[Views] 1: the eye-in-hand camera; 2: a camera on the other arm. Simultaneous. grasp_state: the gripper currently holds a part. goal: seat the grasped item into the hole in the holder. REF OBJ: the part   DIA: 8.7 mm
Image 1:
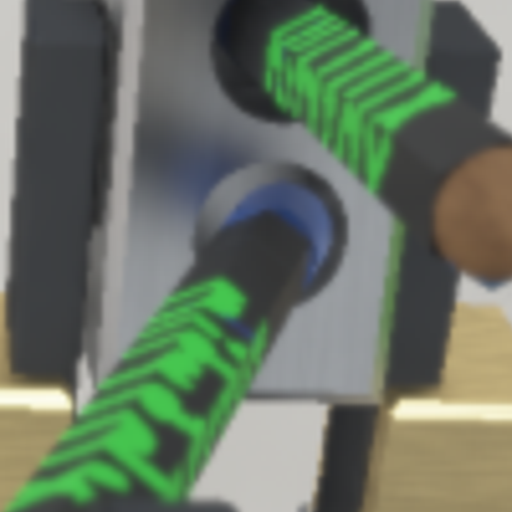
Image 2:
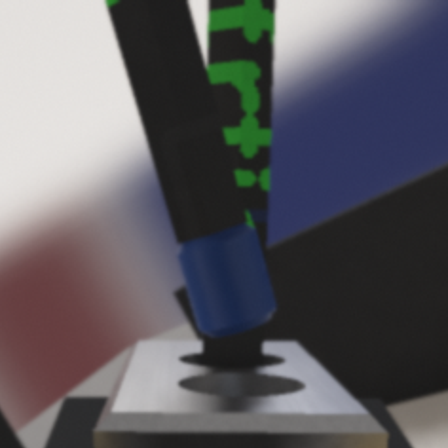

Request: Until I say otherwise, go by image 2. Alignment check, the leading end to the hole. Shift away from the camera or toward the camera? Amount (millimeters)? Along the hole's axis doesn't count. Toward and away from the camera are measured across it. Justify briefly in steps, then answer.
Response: Image 2: leading end at (239, 326), hole at (241, 383)
Image 1: leading end at (281, 230), hole at (270, 238)
Let g be the gap along the axis, d the offset away from image 2's camera, and s the offset to the right in image 2
s ≈ -0.4 mm
In image 2 it looks 6.2 mm out along the axis: 0.98 g + 0.19 d = 6.2
In image 1 it looks 0.0 mm out along the axis: 0.27 g - 0.69 d + 0.67 s = 0.0
Solving: g = 6.0 mm, d = 1.9 mm
Answer: 1.9 mm toward

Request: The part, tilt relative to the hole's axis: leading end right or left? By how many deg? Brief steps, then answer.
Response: Leading end at (239, 326)
30 mm back along its center line: (155, 32)
If it were straight, that would be at (248, 18)
The difference has a component of 91.4 px left
At about 10.24 px/mm, that's 91.4 / 10.24 = 8.9 mm
Its tail end leans asin(8.9 / 30) = 17° that way, so its leading end points right
Answer: 17° right

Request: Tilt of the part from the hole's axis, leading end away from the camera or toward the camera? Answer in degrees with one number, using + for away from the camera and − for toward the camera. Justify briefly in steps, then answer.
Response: If it were straight, the part would be seen about 83° from end-on
It's seen about 80° from end-on
Its tail end leans 83 - 80 = 3° toward the camera, so its leading end points away from the camera
Answer: +3
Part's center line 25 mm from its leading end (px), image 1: (231, 306)
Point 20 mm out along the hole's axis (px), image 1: (309, 292)
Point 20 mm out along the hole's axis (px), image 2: (247, 188)
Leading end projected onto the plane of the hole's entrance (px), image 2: (238, 380)
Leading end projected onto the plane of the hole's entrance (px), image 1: (270, 215)

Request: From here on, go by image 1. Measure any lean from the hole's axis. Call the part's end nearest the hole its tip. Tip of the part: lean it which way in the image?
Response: Left

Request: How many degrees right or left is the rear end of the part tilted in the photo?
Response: 18° left.
